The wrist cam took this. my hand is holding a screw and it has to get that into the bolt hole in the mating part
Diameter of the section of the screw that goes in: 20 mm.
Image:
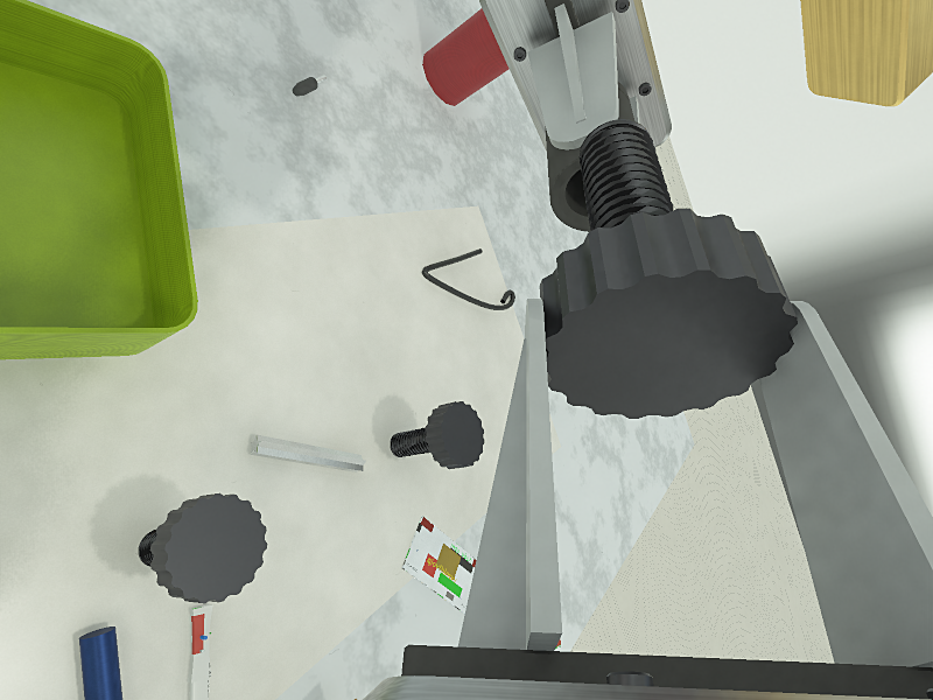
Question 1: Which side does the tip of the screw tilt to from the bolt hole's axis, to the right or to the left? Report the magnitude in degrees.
Left, 1°
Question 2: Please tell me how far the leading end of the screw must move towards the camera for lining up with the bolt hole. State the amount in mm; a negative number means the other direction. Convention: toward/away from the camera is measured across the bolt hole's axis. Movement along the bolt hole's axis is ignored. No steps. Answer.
-18
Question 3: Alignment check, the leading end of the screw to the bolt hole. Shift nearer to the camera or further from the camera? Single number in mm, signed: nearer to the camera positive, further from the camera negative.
-18
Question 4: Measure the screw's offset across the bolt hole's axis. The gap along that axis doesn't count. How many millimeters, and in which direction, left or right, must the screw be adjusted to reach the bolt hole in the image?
6 mm, left
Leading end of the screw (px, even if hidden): [615, 150]
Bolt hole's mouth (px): [599, 195]
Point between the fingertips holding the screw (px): [651, 314]
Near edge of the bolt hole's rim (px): [593, 167]
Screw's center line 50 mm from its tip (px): [645, 283]
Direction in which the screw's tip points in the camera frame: [0.02, -0.80, 0.61]
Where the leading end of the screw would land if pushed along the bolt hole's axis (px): [612, 138]
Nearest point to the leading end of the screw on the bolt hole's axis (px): [601, 207]
